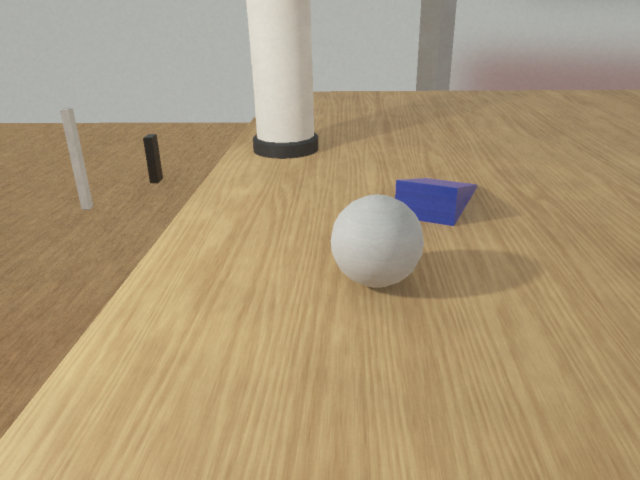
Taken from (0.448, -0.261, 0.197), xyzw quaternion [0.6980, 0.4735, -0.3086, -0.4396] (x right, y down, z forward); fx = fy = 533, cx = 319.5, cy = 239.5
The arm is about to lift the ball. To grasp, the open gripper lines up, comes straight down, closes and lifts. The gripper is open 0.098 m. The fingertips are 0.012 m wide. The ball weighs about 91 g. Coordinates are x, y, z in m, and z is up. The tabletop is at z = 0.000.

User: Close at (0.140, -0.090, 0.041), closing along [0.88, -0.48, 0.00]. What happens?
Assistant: It's held firmly, and lifts cleanly.
